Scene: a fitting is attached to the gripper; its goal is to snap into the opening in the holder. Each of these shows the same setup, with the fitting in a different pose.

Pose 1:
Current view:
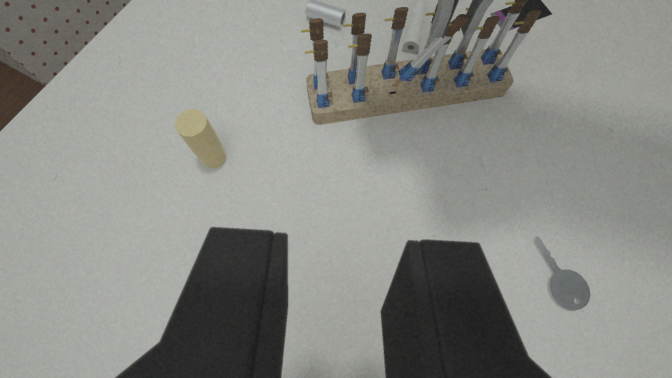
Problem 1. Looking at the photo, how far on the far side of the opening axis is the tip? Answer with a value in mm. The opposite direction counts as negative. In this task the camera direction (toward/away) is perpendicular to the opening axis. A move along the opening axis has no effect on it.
0
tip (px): (394, 86)
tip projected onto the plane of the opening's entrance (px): (392, 92)

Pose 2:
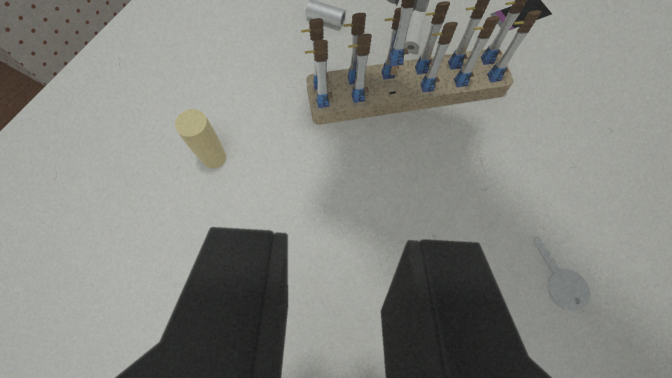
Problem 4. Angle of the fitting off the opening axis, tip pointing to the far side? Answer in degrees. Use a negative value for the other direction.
0
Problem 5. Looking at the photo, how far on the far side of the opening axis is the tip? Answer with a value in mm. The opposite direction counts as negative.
+8
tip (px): (393, 74)
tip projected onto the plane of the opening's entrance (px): (391, 83)

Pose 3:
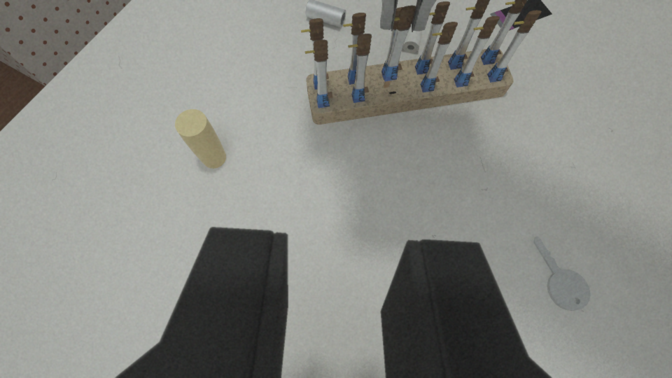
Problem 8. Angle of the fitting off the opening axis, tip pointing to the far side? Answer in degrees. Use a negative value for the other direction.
+4
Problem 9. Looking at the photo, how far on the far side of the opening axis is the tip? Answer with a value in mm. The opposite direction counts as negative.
-3
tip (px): (386, 87)
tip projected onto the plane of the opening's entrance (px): (384, 94)

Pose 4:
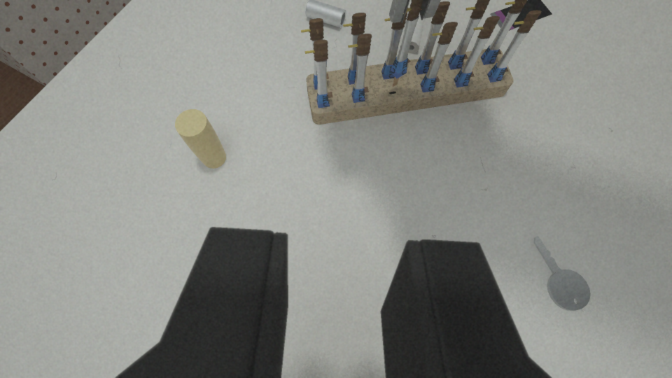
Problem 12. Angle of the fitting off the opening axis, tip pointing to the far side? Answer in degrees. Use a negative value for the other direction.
-1
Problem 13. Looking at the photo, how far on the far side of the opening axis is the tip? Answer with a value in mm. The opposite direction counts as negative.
0
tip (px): (394, 85)
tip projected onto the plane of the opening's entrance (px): (392, 92)

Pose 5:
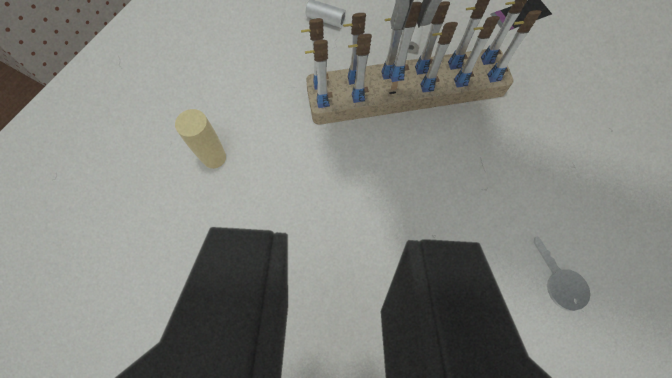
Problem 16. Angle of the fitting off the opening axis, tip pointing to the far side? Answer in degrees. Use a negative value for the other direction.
0
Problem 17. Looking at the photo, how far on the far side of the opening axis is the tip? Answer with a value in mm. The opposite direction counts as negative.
0
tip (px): (393, 88)
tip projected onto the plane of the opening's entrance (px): (392, 92)

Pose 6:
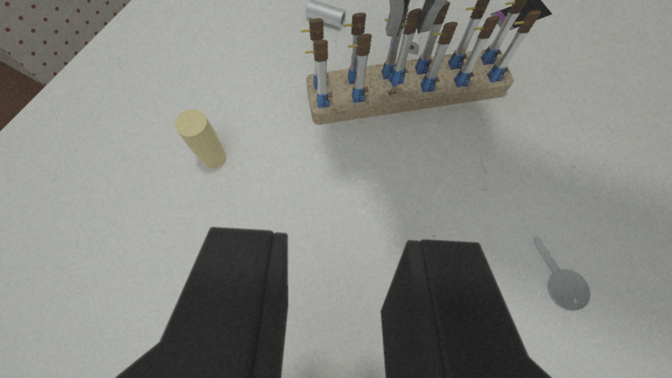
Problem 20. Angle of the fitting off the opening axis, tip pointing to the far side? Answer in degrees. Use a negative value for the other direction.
0
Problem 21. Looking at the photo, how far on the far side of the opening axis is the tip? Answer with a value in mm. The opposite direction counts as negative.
0
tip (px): (392, 92)
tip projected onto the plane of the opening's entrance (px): (392, 92)

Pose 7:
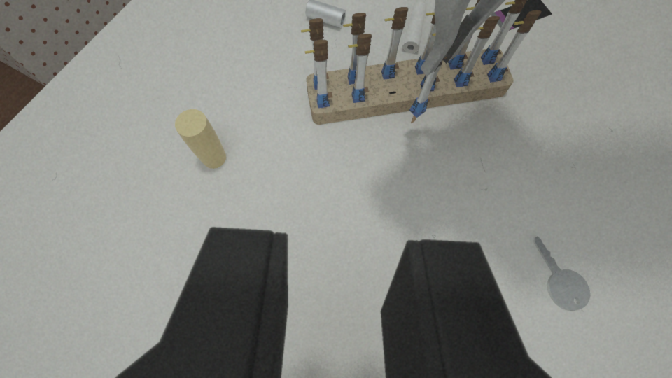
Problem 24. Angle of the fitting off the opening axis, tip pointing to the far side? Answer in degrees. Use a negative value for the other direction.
0
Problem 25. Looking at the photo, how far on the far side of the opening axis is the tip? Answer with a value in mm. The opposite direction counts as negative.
-21
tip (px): (413, 121)
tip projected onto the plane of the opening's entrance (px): (412, 123)

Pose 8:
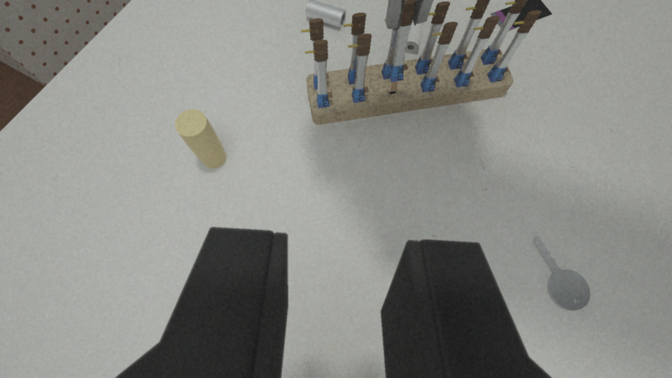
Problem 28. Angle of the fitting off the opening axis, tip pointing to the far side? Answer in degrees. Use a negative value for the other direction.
0
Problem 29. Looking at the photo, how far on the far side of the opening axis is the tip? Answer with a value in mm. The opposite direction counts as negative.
-1
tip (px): (393, 89)
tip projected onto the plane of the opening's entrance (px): (392, 94)
